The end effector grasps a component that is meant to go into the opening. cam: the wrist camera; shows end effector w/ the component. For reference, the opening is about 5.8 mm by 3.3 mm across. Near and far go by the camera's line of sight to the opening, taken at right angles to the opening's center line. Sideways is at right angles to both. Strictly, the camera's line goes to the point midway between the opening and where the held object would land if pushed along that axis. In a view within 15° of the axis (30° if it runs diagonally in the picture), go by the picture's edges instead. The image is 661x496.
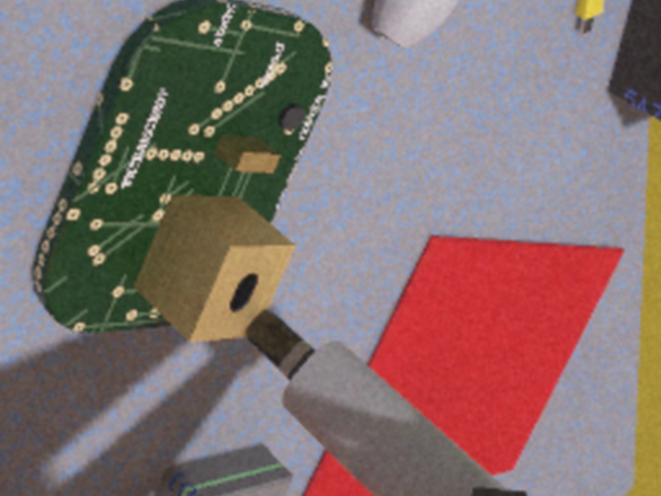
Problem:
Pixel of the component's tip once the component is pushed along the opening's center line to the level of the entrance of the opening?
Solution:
[256, 321]

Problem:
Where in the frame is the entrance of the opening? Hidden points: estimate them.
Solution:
[244, 292]

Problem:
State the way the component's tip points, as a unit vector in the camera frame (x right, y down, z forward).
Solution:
[-0.72, -0.40, 0.56]

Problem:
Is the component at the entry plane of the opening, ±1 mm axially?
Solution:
yes

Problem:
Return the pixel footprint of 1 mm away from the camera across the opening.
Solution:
4.3

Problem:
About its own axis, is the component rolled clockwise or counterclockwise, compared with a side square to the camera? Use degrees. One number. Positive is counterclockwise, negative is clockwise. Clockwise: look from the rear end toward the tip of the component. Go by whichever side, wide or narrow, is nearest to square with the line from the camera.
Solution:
3

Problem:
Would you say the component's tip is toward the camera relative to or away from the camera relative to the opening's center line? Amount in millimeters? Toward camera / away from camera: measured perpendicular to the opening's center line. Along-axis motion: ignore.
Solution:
6.8 mm away

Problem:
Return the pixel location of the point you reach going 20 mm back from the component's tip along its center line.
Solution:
[344, 404]

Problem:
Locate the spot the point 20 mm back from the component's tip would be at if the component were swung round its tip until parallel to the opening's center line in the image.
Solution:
[344, 404]

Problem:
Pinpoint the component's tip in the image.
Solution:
[256, 322]

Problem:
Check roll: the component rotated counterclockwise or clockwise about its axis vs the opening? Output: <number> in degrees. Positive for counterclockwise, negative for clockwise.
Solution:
-29
